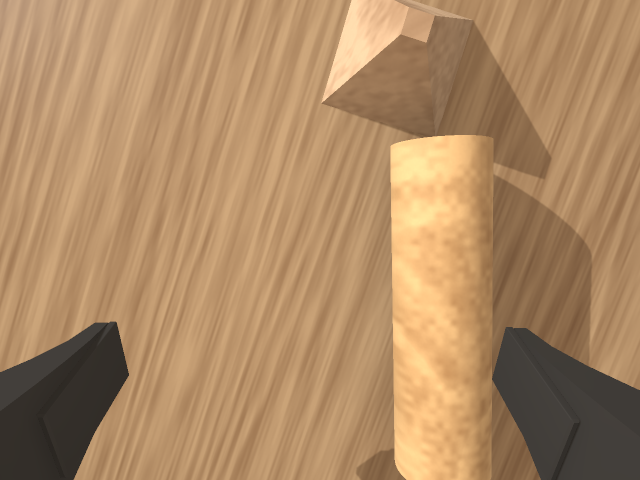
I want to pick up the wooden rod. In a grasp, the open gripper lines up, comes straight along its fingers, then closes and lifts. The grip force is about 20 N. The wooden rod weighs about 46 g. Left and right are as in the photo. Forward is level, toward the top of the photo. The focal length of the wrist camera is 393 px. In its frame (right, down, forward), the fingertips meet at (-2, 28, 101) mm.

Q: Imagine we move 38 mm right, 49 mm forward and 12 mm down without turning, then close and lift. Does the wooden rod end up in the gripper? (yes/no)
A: no
